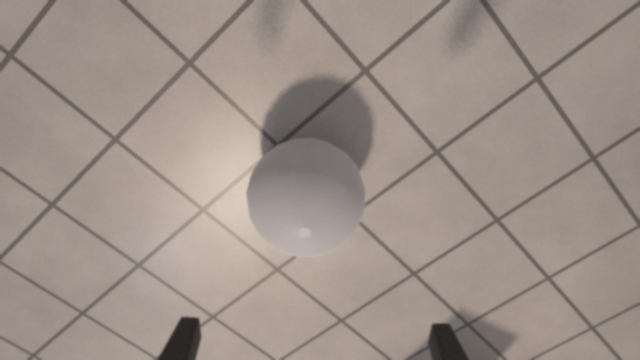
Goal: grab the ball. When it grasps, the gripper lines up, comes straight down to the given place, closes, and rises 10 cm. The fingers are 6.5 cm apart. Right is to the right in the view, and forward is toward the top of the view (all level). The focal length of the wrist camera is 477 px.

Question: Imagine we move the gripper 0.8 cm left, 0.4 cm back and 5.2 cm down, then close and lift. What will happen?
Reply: It slips out of the fingers as they lift.

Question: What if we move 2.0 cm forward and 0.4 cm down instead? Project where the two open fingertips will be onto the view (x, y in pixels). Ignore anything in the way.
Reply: (194, 263) and (434, 270)

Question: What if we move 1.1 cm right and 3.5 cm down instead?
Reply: (254, 248) and (441, 254)

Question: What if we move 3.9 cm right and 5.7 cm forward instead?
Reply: (345, 145) and (631, 155)
